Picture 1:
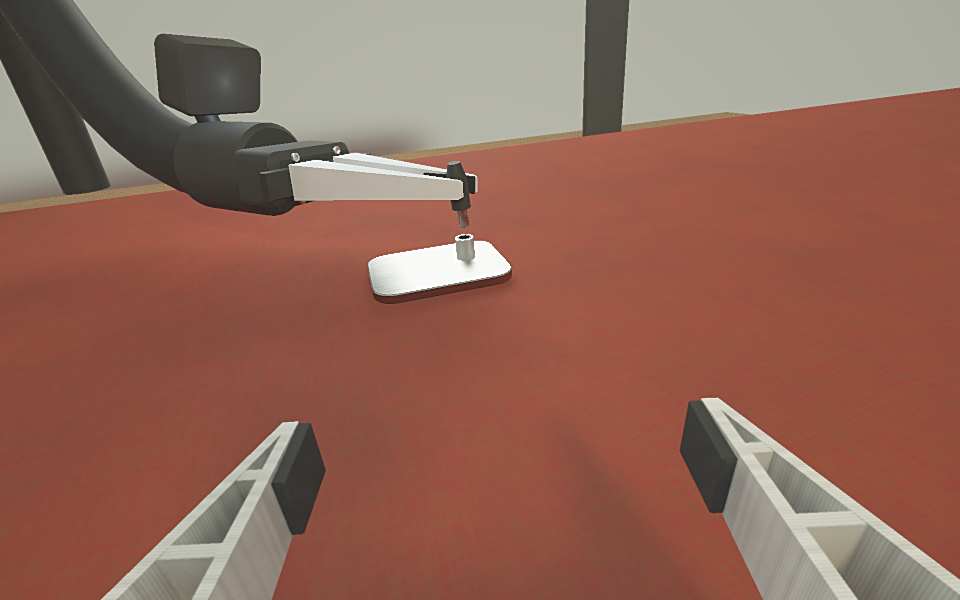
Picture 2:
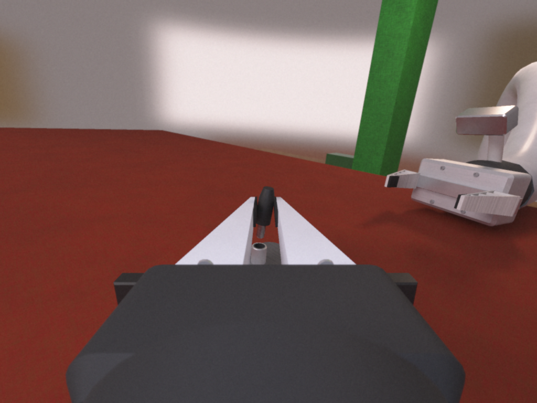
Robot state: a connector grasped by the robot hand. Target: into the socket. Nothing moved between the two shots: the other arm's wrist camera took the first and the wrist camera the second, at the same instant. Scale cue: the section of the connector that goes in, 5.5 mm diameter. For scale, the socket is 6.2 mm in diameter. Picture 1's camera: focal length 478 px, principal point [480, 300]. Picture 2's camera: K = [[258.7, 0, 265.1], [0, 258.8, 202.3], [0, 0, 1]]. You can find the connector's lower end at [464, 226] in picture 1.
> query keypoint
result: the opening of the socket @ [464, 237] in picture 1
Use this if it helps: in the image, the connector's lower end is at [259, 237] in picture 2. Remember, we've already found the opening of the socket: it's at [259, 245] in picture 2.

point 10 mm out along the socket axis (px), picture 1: [462, 219]
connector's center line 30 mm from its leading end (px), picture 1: [455, 172]
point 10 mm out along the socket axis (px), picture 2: [260, 232]
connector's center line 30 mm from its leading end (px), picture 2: [267, 195]
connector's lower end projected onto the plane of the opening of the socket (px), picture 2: [259, 245]
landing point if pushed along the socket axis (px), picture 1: [465, 237]

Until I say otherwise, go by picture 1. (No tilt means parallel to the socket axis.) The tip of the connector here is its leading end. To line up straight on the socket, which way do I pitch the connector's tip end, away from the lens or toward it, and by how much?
Toward the lens, 4°

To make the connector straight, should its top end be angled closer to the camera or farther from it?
It should be angled farther from the camera.

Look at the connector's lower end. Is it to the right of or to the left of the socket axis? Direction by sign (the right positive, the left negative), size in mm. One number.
1

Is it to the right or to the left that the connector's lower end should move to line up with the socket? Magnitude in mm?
left, 1 mm

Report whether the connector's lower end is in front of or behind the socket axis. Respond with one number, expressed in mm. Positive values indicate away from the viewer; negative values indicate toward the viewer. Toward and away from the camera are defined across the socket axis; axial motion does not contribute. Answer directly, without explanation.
0

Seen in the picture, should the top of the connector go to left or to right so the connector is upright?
right

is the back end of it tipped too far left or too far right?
left

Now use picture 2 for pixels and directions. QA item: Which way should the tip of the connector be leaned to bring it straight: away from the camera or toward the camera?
The tip should be leaned 2° toward the camera.

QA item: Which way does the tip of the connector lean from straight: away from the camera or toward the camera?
The tip leans 2° away from the camera.

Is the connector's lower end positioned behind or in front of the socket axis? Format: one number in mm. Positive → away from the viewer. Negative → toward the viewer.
1
